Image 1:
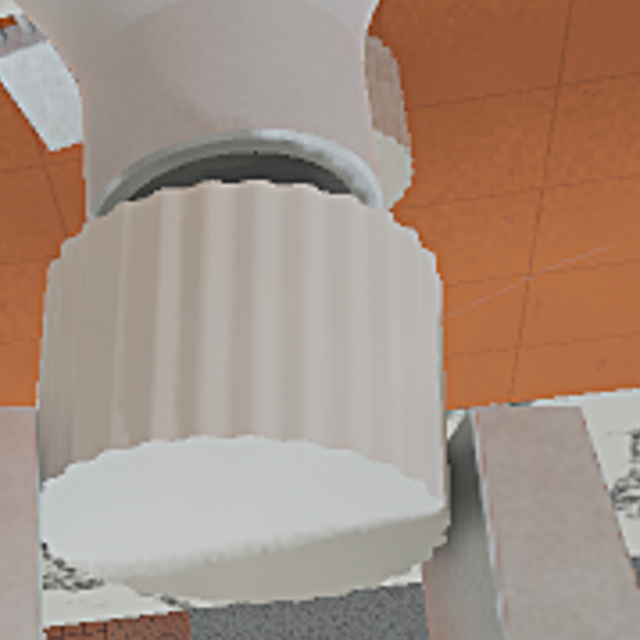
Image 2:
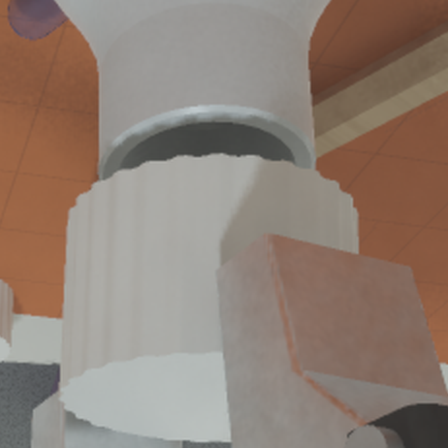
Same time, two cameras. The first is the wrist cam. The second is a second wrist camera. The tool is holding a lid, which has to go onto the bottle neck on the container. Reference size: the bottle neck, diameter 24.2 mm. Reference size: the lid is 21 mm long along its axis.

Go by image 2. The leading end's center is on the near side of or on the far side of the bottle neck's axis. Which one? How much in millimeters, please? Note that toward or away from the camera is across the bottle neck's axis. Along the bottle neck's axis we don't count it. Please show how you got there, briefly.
Image 2: leading end at (208, 225), bottle neck at (205, 175)
Image 1: leading end at (238, 295), bottle neck at (233, 227)
Let g be the gap along the axis, d the offset away from image 2's camera, and s the offset to the right in image 2
s ≈ 0.2 mm
In image 2 it looks 5.5 mm out along the axis: 0.83 g + 0.56 d = 5.5
In image 1 it looks -0.1 mm across the axis (right is positive): -0.93 d + 0.38 s = -0.1
Solving: g = 6.5 mm, d = 0.2 mm
Final answer: Far side, 0.2 mm
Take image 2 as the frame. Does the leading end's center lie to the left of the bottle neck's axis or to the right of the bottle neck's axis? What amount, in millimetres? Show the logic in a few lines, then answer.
Leading end at (208, 225), bottle neck at (205, 175)
Gap along the axis ≈ 6.5 mm
Pushed straight on, it lands at (207, 175)
Its miss has a component of 1.6 px right
Scale that way ≈ 9.0 px/mm
Offset = 1.6 / 9.0 = 0.2 mm
Final answer: Right, 0.2 mm
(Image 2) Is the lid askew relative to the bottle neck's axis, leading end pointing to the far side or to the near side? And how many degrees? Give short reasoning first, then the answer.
Leading end at (208, 225)
20 mm back along its center line: (207, 396)
If it were straight, that would be at (214, 390)
The difference has a component of 6.7 px to the far side
At about 3.72 px/mm, that's 6.7 / 3.72 = 1.8 mm
Its tail end leans asin(1.8 / 20) = 5° that way, so its leading end points to the near side
Final answer: Near side, 5°
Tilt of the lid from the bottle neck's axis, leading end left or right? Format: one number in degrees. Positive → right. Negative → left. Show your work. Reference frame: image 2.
Leading end at (208, 225)
20 mm back along its center line: (207, 396)
If it were straight, that would be at (214, 390)
The difference has a component of 7.3 px left
At about 9.72 px/mm, that's 7.3 / 9.72 = 0.8 mm
Its tail end leans asin(0.8 / 20) = 2° that way, so its leading end points right
Final answer: 2
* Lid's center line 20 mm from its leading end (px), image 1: (233, 521)
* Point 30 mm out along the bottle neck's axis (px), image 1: (264, 561)
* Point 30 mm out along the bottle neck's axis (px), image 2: (214, 421)
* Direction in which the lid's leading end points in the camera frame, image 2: [0.07, -0.95, 0.31]
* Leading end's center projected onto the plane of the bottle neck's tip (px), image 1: (232, 228)
